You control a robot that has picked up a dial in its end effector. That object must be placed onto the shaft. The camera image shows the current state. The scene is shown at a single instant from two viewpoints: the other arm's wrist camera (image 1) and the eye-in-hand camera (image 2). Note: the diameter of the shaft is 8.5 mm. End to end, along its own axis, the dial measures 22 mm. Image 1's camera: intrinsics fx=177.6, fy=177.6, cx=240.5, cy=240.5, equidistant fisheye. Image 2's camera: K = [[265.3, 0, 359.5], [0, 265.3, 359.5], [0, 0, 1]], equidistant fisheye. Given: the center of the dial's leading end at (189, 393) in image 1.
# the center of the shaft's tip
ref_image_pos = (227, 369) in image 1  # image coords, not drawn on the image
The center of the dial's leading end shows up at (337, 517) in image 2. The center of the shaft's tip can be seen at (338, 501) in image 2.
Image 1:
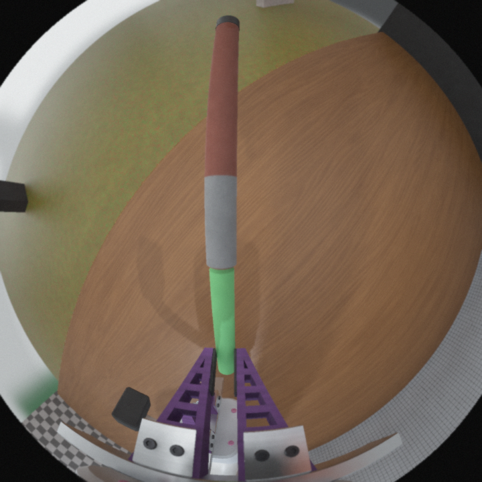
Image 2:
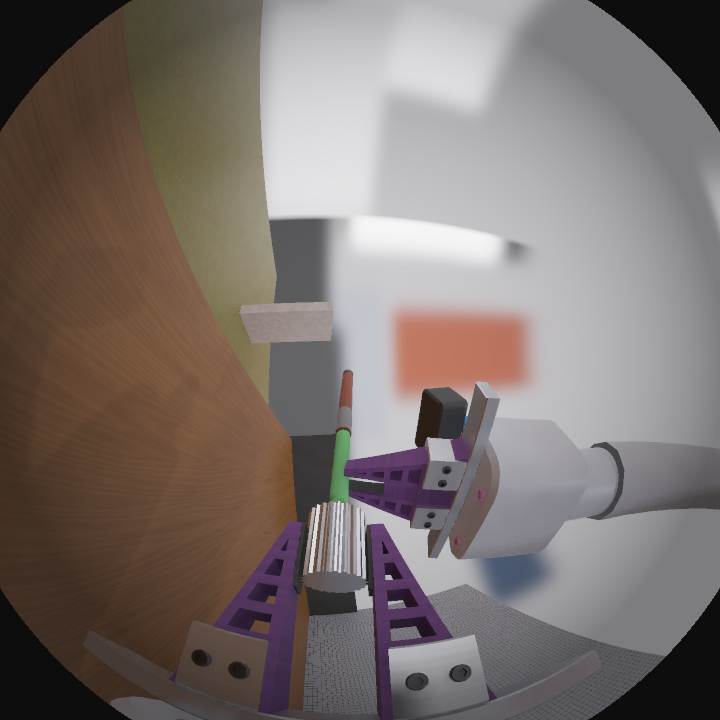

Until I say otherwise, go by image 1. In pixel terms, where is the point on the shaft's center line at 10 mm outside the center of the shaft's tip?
(227, 379)
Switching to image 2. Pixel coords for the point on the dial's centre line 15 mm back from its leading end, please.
(335, 560)
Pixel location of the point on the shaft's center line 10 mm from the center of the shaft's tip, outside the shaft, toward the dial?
(337, 518)
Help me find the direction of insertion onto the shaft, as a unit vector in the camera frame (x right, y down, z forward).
[-0.02, -0.29, 0.96]
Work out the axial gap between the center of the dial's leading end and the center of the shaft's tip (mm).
29.5
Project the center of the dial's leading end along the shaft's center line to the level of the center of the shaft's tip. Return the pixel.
(341, 459)
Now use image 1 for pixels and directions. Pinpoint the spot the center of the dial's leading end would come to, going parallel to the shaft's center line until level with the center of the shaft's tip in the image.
(179, 366)
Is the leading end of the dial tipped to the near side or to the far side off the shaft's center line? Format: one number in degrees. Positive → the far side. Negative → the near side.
1
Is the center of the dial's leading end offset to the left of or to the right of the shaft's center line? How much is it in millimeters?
23.5 mm left
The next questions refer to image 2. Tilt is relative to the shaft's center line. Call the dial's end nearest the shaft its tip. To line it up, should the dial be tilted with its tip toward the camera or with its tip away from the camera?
Tilt it 4° with its tip away from the camera.
